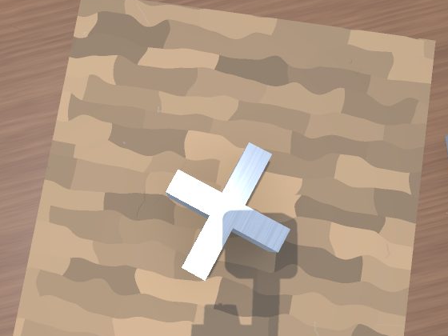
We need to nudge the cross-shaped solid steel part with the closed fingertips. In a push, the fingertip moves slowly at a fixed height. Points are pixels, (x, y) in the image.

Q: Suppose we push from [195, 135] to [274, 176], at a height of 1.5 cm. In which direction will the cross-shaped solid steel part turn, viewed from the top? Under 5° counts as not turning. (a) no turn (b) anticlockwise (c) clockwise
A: c

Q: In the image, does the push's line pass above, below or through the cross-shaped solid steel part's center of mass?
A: Above it

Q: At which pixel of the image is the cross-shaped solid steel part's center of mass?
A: [225, 212]

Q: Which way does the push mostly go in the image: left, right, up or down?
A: right
